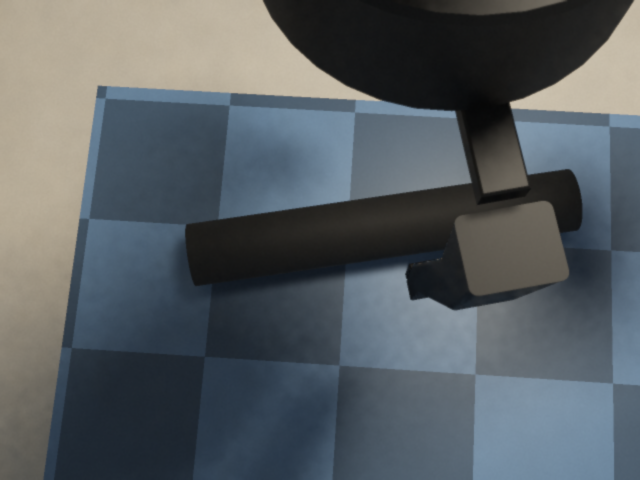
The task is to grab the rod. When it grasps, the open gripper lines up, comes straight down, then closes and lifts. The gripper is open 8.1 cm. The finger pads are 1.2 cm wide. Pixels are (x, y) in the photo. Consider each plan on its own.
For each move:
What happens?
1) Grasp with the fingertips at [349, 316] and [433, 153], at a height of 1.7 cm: It slips out of the fingers as they lift.
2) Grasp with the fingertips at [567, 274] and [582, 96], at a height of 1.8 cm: It slips out as the fingers close.
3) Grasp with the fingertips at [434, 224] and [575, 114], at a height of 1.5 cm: A finger hits the rod on the way in.
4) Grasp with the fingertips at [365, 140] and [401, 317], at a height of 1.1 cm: It's held firmly, and lifts cleanly.
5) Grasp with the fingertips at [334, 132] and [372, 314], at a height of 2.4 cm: It slips out of the fingers as they lift.
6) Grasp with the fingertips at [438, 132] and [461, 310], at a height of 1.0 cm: It's held firmly, and lifts cleanly.
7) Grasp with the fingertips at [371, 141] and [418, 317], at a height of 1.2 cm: It's held firmly, and lifts cleanly.
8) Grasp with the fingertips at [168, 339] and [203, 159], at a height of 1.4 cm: A finger catches its edge, and pushes it aside.
